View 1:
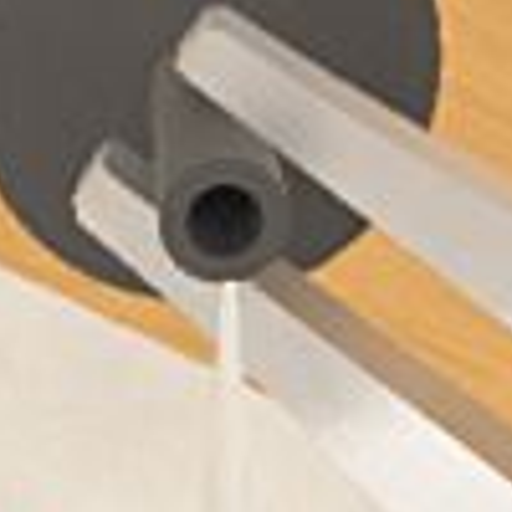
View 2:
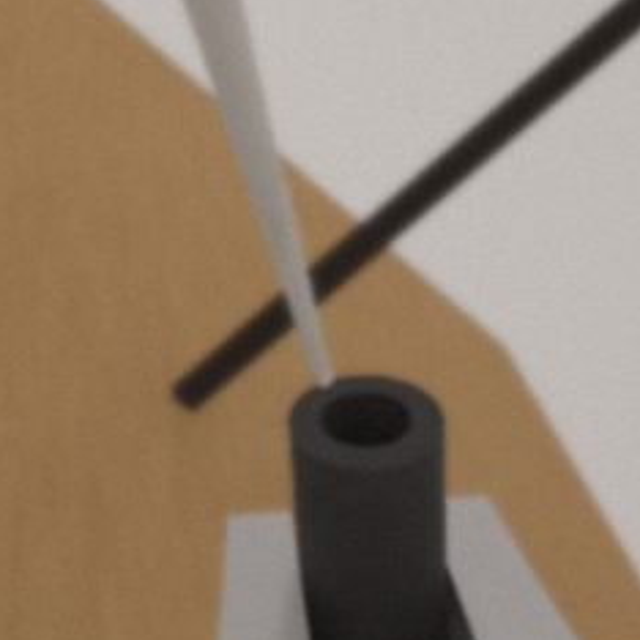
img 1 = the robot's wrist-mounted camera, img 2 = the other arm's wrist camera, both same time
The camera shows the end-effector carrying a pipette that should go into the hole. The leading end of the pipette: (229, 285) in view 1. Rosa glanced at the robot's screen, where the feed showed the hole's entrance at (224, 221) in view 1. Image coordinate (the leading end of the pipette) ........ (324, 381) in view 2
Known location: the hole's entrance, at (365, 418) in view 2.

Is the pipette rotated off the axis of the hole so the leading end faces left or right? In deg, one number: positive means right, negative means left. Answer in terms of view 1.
+5

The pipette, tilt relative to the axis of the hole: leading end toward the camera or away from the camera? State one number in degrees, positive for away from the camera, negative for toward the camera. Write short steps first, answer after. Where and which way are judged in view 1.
If it were straight, the pipette would be seen about 18° from end-on
It's seen about 30° from end-on
Its rear end leans 30 - 18 = 12° away from the camera, so its leading end points toward the camera
Answer: -12

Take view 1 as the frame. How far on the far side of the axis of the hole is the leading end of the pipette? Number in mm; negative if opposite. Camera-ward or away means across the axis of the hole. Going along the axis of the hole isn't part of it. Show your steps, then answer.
View 1: leading end at (229, 285), hole at (224, 221)
View 2: leading end at (324, 381), hole at (365, 418)
Let g be the gap along the axis, d the offset away from view 1's camera, and s the offset to the right in view 1
s ≈ -0.4 mm
In view 1 it looks 5.7 mm out along the axis: 0.29 g + 0.96 d = 5.7
In view 2 it looks 2.6 mm out along the axis: 0.81 g - 0.48 d - 0.34 s = 2.6
Solving: g = 5.6 mm, d = 4.3 mm
Answer: +4.3
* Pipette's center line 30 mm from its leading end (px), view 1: (227, 475)
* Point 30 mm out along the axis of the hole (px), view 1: (242, 330)
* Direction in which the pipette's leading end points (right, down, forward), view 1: [0.13, -0.60, 0.79]
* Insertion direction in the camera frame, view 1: [0.09, -0.43, 0.90]
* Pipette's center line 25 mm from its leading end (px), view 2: (236, 79)
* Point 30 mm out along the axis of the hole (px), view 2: (350, 46)
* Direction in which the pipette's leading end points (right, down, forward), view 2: [0.27, 0.87, 0.41]
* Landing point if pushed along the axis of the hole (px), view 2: (328, 445)
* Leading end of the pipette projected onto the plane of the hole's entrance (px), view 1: (226, 266)

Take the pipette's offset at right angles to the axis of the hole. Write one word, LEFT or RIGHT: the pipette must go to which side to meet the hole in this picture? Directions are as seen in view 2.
RIGHT

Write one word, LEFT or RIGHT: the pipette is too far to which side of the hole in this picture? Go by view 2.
LEFT
